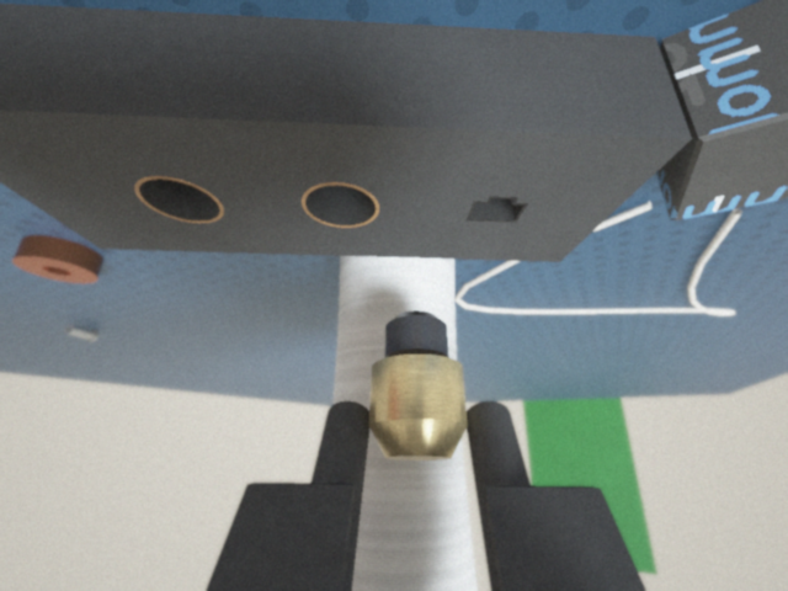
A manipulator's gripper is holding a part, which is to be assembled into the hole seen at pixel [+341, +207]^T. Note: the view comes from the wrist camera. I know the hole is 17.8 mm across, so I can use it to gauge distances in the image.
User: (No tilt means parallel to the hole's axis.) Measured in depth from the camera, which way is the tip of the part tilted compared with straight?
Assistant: Away from the camera
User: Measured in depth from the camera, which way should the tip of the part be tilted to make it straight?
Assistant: Toward the camera
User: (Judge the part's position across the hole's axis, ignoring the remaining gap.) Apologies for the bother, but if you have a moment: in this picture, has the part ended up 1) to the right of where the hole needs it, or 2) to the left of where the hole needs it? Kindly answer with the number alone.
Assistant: 1
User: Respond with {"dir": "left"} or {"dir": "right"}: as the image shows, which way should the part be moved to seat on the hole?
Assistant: {"dir": "left"}
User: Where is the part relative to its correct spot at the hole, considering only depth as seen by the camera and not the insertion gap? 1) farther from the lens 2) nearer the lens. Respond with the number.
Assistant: 1
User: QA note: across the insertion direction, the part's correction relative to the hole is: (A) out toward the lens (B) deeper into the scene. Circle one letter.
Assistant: A
